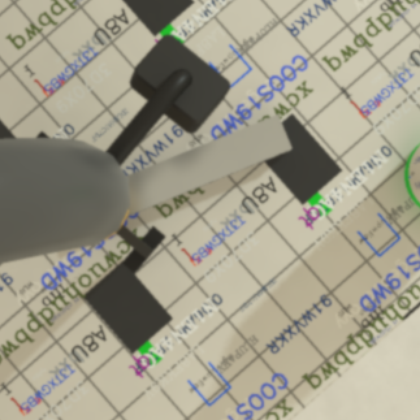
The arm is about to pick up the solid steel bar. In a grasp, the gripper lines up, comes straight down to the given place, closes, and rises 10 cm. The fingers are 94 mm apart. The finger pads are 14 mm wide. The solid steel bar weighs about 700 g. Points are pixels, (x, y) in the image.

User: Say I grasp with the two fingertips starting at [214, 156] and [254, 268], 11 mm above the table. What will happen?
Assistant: A finger hits the solid steel bar on the way in.
